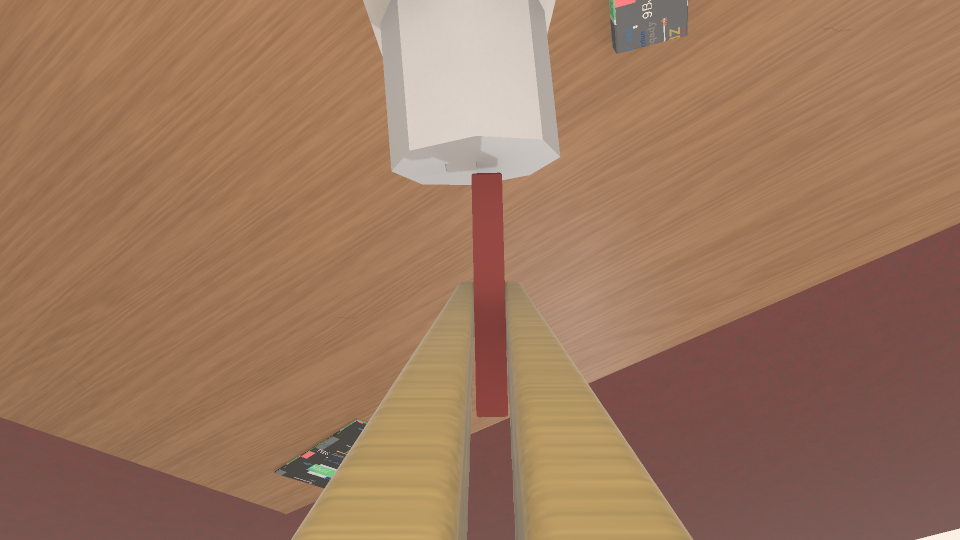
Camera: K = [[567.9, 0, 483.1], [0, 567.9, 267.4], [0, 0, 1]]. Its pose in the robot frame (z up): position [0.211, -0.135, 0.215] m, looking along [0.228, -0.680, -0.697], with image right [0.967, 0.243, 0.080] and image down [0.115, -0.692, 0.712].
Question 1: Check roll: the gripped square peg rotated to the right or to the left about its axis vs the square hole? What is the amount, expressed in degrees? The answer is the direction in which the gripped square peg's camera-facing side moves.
Left, 1°
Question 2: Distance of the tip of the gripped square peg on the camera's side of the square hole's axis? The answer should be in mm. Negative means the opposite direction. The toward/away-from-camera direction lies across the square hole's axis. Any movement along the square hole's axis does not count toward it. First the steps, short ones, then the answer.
Leading end at (486, 176), square hole at (461, 167)
Gap along the axis ≈ 2.8 mm
Pushed straight in, it lands at (485, 165)
Its miss has a component of 0.8 px further from the camera
Scale that way ≈ 1.11 px/mm
Offset = 0.8 / 1.11 = 0.7 mm
So: -0.7
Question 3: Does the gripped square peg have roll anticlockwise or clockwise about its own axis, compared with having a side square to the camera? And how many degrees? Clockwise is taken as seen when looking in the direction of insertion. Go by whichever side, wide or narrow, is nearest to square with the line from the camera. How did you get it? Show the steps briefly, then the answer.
Across its leading end, its midline runs from (473, 176) to (499, 176)
Square to the camera, that would run from (473, 176) to (499, 176)
So it's rolled about 0°
So: 0°
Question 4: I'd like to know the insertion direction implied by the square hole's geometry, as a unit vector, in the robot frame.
[-0.18, 0.59, -0.78]
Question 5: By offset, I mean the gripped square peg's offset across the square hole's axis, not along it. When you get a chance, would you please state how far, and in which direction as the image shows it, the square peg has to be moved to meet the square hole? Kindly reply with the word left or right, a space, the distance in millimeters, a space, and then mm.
left 6.2 mm
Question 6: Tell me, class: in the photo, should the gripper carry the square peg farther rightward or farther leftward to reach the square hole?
It should carry it farther leftward.
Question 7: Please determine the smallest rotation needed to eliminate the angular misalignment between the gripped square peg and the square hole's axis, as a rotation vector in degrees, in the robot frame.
[-1, 3, 2]
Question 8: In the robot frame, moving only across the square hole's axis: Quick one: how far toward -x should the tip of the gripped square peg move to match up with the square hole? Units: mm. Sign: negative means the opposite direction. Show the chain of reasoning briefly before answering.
Move to the right ≈ -6.2 mm, along [0.95, 0.30, 0.01]
Move further from the camera ≈ -0.7 mm, along [0.25, -0.74, -0.62]
x: -6.2 × 0.95 + -0.7 × 0.25 = -6.1 mm
So: 6.1
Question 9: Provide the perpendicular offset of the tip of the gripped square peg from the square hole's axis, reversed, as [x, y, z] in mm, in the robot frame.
[-6.1, -1.3, 0.4]
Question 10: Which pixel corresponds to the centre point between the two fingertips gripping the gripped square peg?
(489, 291)
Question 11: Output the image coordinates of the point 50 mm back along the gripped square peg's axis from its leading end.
(491, 377)
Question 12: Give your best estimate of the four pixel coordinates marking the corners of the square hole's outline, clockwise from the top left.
(444, 164), (476, 161), (476, 170), (446, 172)
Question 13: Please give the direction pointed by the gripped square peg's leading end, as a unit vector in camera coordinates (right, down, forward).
[-0.02, -0.99, 0.10]
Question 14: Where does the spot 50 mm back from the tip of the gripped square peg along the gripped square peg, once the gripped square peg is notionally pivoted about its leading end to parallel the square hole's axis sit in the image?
(505, 376)
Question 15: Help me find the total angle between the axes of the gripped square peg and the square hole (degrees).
4°
